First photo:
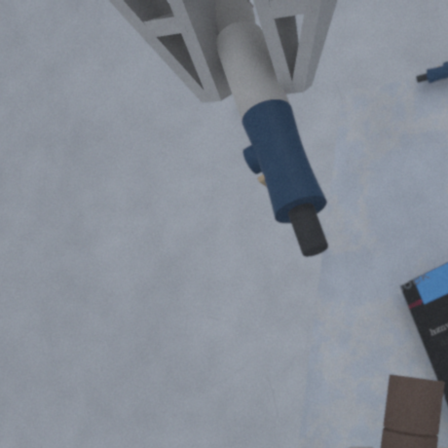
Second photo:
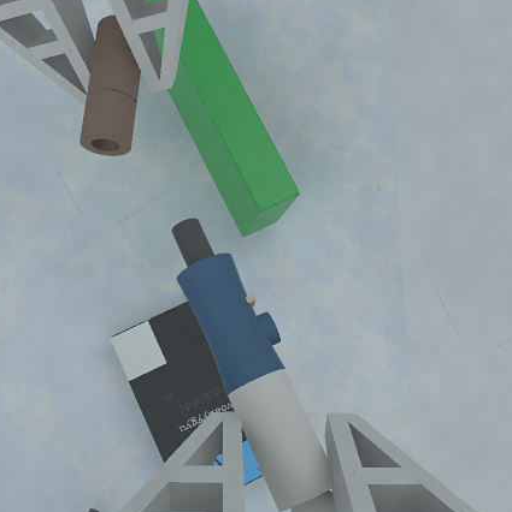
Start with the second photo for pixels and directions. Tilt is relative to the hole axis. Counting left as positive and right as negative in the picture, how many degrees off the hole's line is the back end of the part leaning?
-28°

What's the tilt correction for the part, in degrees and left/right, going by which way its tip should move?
28° right

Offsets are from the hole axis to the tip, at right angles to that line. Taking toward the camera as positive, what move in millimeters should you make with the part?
-13.6 mm

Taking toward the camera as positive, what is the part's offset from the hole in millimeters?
13.6 mm

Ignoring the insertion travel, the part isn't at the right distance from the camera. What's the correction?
Move it farther from the camera.

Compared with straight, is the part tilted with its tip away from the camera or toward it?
It's tilted with its tip away from the camera.

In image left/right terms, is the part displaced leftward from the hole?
No
